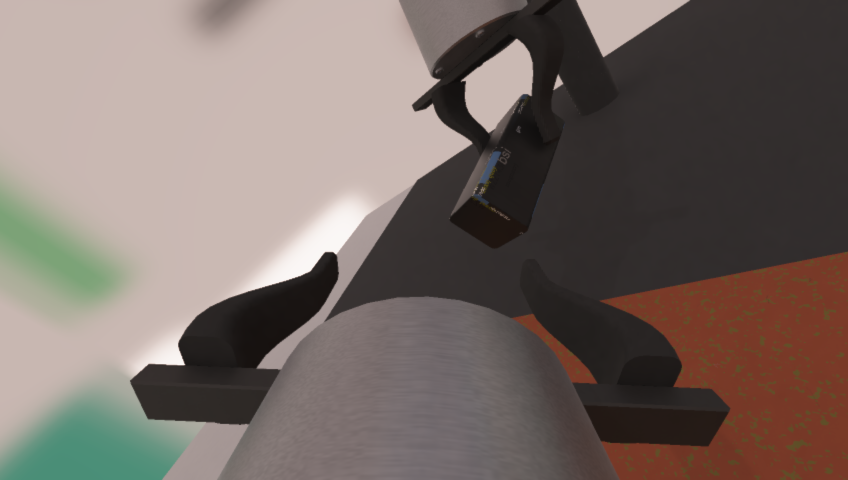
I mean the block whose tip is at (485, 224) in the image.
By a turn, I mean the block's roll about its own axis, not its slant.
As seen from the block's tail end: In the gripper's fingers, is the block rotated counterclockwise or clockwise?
clockwise
